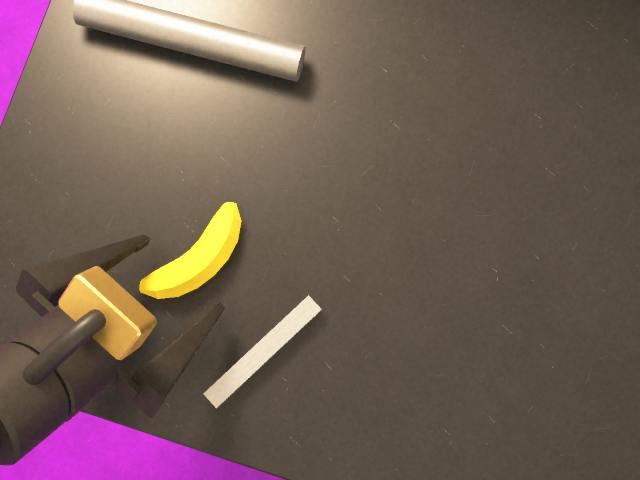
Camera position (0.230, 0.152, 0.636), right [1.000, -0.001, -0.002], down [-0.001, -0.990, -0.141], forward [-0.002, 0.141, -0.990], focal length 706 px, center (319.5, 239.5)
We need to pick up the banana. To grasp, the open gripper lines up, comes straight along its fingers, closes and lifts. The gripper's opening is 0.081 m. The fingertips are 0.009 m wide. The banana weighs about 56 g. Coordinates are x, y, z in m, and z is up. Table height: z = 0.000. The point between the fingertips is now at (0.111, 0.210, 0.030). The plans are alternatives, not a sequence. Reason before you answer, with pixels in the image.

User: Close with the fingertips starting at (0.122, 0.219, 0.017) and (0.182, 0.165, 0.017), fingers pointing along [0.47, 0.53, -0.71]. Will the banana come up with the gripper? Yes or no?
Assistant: Open fingertips: (198, 264) and (266, 325)
Their height above the table: 0.017 m
Way in: a finger hits the banana at (184, 276).
Answer: No

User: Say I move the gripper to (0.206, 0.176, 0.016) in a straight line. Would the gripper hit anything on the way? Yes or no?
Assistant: Path of the gripper's tip: (183, 272) to (294, 313)
Height above the table: 0.030 m to 0.016 m
After 0.034 m, a finger hits the banana at (184, 258).
Answer: Yes

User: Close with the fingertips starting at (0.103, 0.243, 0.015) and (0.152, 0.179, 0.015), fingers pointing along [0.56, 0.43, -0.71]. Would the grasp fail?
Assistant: Open fingertips: (178, 237) and (232, 309)
Their height above the table: 0.015 m
Way in: clear.
The fingers overlap it by 0.022 m from their tips.
Width at the pads: 0.031 m
Once gripped, the pads press on it about 5° from head-on.
Weight: about 56 g
Center of mass: (198, 258)
The pads can hold that.
Answer: No

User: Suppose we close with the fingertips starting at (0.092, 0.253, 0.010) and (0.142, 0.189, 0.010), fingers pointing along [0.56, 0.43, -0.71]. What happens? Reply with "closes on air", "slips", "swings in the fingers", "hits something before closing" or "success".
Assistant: Open fingertips: (167, 227) and (221, 299)
Their height above the table: 0.010 m
Way in: clear.
The fingers overlap it by 0.028 m from their tips.
Width at the pads: 0.031 m
Once gripped, the pads press on it about 5° from head-on.
Weight: about 56 g
Center of mass: (198, 258)
The pads can hold that.
Answer: success

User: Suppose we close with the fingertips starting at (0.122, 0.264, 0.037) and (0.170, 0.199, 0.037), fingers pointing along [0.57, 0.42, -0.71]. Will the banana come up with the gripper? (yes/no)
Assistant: Open fingertips: (195, 209) and (250, 284)
Their height above the table: 0.037 m
Way in: clear.
Between the pads: nothing. They close 0.010 m to the side of it.
Answer: no

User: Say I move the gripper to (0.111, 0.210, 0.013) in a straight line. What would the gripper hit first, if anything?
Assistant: Path of the gripper's tip: (183, 272) to (187, 274)
Height above the table: 0.030 m to 0.013 m
Nothing is in the way.
Answer: Nothing

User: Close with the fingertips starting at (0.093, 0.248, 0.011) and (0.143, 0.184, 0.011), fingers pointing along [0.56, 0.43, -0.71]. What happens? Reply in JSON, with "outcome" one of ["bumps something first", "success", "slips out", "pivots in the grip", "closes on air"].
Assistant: Open fingertips: (168, 232) and (222, 304)
Their height above the table: 0.011 m
Way in: clear.
The fingers overlap it by 0.026 m from their tips.
Width at the pads: 0.031 m
Once gripped, the pads press on it head-on.
Weight: about 56 g
Center of mass: (198, 258)
The pads can hold that.
Answer: {"outcome": "success"}

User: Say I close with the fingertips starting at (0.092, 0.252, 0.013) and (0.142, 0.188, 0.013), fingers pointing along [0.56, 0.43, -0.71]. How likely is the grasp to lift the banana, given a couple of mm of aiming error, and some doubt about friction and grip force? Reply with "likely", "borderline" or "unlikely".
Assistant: Open fingertips: (167, 227) and (221, 299)
Their height above the table: 0.013 m
Way in: clear.
The fingers overlap it by 0.024 m from their tips.
Width at the pads: 0.031 m
Once gripped, the pads press on it head-on.
Weight: about 56 g
Center of mass: (198, 258)
The pads can hold that.
Answer: likely
